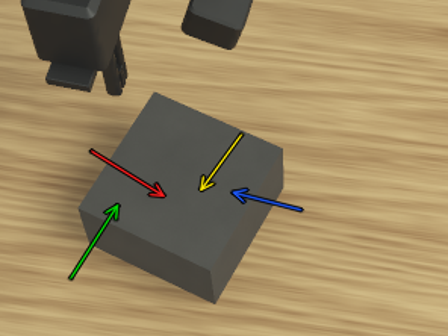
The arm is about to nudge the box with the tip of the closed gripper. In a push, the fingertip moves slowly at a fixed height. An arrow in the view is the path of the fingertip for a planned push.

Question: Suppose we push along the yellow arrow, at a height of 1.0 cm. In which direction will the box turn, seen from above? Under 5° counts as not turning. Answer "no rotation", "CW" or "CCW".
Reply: no rotation
